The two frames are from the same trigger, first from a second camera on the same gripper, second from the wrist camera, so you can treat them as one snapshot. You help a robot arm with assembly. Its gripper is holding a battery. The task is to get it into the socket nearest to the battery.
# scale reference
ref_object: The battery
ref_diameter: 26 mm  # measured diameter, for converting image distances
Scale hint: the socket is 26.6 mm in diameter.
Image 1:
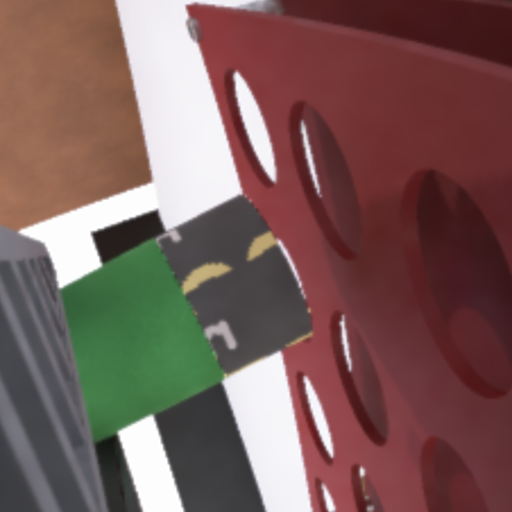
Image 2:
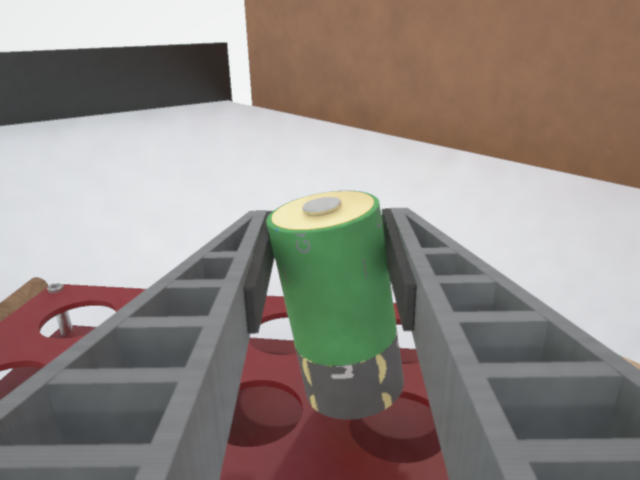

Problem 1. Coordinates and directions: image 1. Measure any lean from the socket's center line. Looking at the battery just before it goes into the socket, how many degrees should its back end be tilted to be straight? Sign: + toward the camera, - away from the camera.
+3°

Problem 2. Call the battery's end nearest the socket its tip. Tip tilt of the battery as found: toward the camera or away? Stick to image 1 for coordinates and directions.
As found, the tip is tilted 3° toward the camera.

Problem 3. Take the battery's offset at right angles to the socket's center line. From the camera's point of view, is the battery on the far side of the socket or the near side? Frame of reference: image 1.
The far side

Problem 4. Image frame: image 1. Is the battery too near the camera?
No

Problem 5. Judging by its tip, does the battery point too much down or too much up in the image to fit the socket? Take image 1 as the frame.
up

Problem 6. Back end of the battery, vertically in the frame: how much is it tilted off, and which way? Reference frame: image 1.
8°, down

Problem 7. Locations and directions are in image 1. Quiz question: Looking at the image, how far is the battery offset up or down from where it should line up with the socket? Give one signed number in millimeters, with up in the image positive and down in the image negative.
-10.1 mm
